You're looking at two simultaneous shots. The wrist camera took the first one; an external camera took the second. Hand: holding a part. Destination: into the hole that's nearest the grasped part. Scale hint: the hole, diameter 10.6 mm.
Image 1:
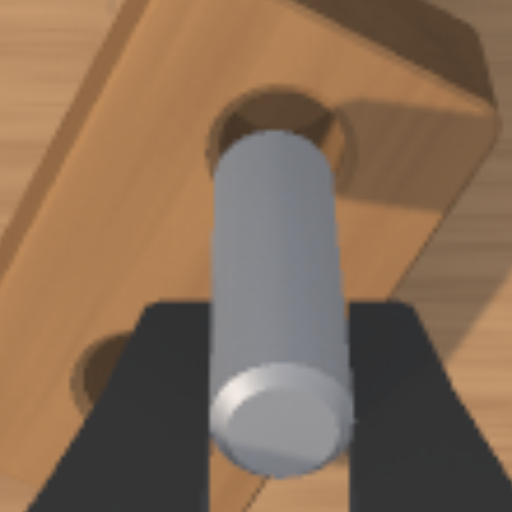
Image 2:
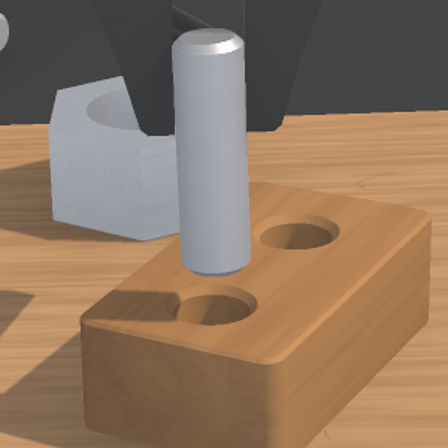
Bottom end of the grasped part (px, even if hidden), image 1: [272, 176]
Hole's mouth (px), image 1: [281, 154]
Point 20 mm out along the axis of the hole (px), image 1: [282, 275]
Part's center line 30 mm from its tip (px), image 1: [281, 403]
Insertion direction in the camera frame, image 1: [0.00, -0.55, 0.83]
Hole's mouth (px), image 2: [211, 304]
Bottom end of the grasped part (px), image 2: [216, 266]
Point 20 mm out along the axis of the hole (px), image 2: [209, 173]
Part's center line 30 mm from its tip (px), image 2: [208, 59]
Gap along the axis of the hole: 6.4 mm
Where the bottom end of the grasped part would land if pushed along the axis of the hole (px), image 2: [217, 308]
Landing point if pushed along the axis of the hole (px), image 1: [273, 141]
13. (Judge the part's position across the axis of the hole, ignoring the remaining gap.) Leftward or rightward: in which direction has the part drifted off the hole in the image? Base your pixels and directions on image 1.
Leftward
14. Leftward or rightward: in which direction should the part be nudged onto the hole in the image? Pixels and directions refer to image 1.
Rightward
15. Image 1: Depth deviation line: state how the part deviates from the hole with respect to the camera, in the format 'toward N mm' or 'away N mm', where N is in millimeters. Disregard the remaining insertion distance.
toward 1.2 mm
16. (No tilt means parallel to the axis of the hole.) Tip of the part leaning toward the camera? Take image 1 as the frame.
Yes
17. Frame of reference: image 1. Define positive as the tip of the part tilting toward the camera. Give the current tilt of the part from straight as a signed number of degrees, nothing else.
3
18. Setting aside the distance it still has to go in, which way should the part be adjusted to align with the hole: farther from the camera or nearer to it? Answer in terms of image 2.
Farther
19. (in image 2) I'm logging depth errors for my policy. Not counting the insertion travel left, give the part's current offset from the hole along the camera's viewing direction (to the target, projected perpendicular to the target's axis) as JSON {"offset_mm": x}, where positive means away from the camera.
{"offset_mm": -1.1}
